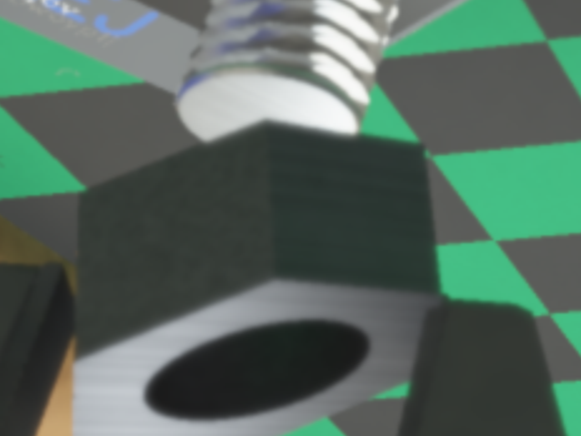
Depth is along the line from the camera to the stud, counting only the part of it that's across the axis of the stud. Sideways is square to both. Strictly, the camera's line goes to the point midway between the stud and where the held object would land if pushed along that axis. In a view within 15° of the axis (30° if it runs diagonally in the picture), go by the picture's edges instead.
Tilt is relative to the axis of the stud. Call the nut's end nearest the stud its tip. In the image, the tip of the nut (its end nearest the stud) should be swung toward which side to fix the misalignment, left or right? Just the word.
right

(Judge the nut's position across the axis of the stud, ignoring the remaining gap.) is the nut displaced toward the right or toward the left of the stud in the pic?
toward the right

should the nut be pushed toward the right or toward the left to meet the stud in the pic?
toward the left

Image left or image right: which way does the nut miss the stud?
Image right
